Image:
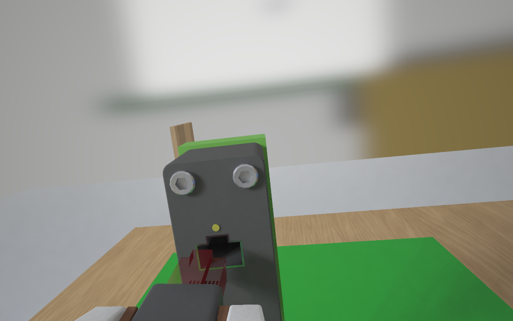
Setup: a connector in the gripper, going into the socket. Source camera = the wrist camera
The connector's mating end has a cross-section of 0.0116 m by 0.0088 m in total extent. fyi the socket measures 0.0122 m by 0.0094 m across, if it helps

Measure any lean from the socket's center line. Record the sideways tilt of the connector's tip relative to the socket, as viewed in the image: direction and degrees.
Right, 2°

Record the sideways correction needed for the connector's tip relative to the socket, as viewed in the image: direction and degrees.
Left, 2°

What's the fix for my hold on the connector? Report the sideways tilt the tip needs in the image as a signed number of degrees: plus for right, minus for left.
-2°

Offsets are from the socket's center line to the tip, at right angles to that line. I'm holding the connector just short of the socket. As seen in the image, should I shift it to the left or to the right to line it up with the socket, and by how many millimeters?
To the right, 3.2 mm

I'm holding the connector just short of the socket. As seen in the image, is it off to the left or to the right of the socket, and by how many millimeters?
To the left, 3.2 mm

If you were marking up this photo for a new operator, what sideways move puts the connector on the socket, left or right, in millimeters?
Right, 3.2 mm

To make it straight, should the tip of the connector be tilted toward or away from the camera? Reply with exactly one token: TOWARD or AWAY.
AWAY

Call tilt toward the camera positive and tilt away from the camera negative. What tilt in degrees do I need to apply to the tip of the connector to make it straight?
-2°

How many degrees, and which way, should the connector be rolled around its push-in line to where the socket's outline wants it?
6° counterclockwise.

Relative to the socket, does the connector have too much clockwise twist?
Yes.

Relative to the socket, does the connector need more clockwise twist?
No.
